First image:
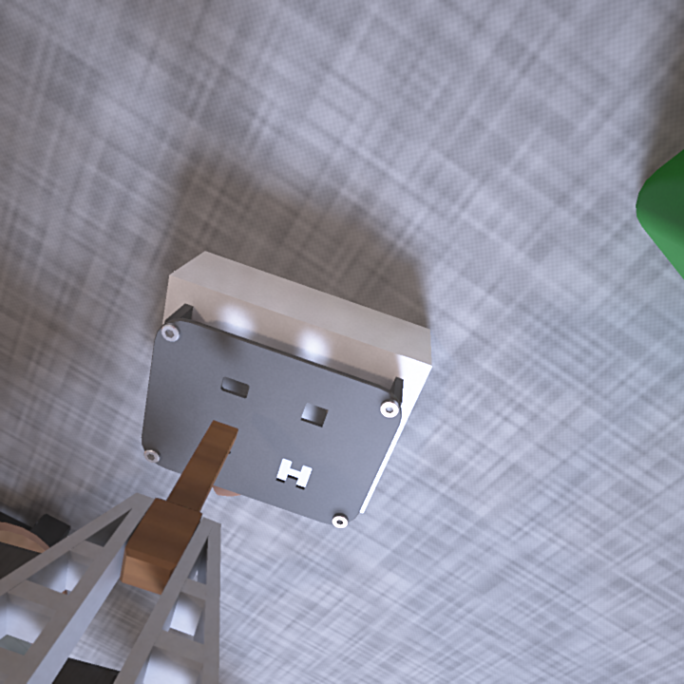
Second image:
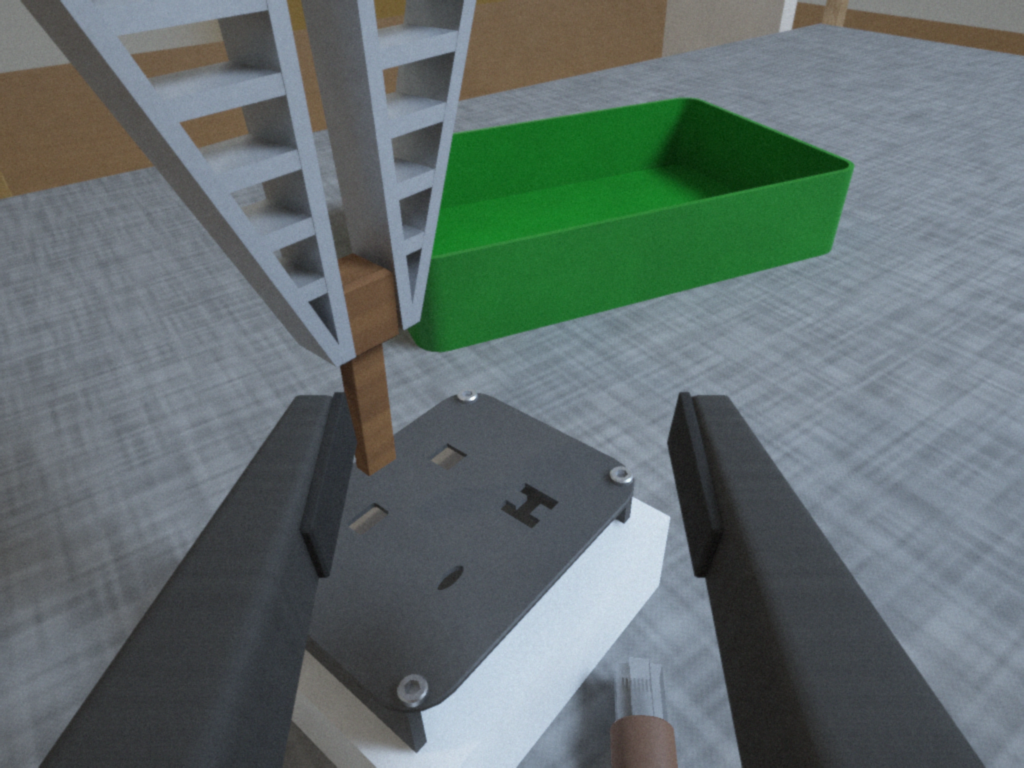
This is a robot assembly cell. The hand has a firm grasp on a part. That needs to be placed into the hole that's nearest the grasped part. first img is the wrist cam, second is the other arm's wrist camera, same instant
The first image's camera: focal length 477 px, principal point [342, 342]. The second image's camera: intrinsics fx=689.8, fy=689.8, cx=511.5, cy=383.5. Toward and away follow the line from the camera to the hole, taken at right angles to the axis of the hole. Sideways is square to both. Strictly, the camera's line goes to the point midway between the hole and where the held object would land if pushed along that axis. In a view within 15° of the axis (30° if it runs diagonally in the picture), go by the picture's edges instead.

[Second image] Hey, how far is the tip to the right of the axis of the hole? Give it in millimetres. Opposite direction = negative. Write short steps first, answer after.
Tip at [376, 464], hole at [367, 518]
Gap along the axis ≈ 17.0 mm
Pushed straight in, it lands at [386, 515]
Its miss has a component of 19.4 px to the right
Scale that way ≈ 4.25 px/mm
Offset = 19.4 / 4.25 = 4.6 mm
Answer: 4.6

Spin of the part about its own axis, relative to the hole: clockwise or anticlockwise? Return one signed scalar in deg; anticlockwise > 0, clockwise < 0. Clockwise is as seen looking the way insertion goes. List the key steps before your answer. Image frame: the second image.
Across its tip, its midline runs from [364, 472] to [388, 456]
Matched to the hole, that would run from [364, 472] to [388, 455]
So it's rolled about 2° clockwise
Answer: -2

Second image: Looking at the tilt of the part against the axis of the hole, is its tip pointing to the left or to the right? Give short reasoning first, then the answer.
Tip at [376, 464]
30 mm back along its center line: [360, 354]
If it were straight, that would be at [355, 355]
The difference has a component of 5.8 px to the right
At about 5.08 px/mm, that's 5.8 / 5.08 = 1.1 mm
Its back end leans asin(1.1 / 30) = 2° that way, so its tip points to the left
Answer: left

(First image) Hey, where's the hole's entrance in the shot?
[234, 387]

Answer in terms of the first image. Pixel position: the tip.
[224, 428]

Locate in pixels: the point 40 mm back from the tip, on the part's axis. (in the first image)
[165, 540]

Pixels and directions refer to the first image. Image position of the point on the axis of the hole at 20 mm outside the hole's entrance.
[211, 423]

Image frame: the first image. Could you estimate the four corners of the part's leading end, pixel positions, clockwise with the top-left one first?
[214, 420], [237, 428], [234, 437], [212, 429]

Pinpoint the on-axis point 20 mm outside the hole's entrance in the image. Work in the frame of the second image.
[354, 457]

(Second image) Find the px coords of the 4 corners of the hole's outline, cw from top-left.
[345, 524], [374, 501], [390, 512], [361, 535]

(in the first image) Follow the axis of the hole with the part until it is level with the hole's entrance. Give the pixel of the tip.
[243, 397]
